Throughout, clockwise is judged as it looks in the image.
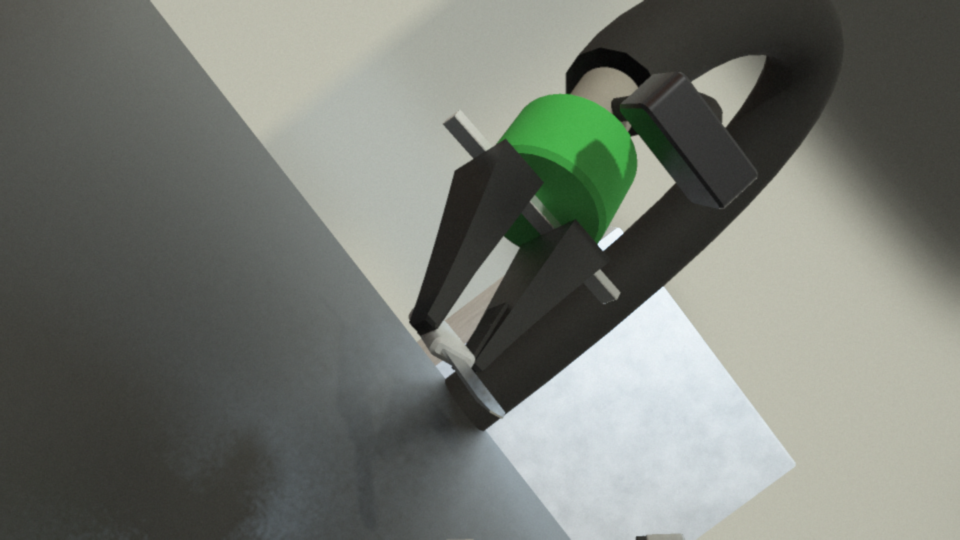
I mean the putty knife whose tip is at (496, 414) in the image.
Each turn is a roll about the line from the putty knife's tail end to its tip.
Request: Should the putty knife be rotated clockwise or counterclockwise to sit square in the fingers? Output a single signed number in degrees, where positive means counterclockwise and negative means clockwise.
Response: -15
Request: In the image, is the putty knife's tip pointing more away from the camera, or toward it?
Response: Toward
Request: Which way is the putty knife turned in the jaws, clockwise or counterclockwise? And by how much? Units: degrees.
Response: 15 deg counterclockwise
